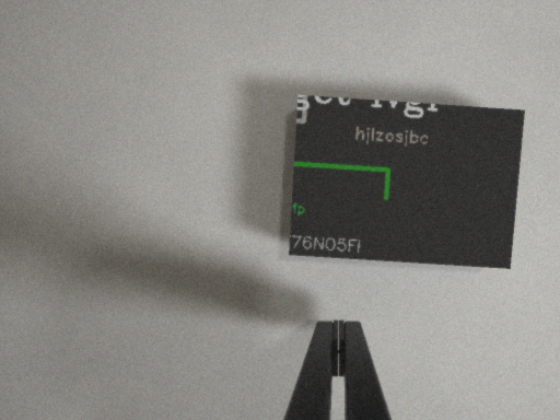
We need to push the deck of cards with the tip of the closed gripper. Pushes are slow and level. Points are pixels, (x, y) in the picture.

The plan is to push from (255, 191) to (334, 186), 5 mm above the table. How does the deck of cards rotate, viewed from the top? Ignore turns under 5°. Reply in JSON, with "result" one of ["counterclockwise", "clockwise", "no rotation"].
{"result": "no rotation"}
